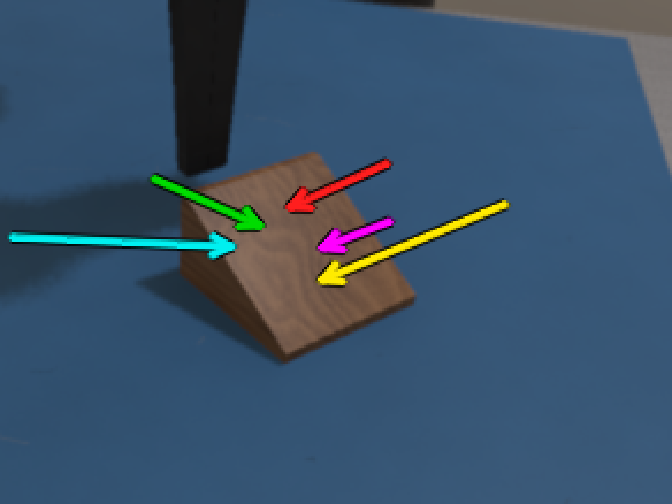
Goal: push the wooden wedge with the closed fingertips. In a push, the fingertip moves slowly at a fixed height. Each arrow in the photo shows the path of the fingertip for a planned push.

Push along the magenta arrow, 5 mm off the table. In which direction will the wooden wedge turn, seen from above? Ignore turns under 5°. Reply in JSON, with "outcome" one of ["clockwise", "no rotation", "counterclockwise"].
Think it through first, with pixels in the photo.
The push goes from (389, 221) to (322, 247).
In the photo, it goes mostly left.
The center of mass is at (284, 251). Projected to the push's height, it's at (283, 262).
The push's line passes through the center of mass.
Pushing left, through the center of mass, slides it with almost no turn.
Answer: {"outcome": "no rotation"}
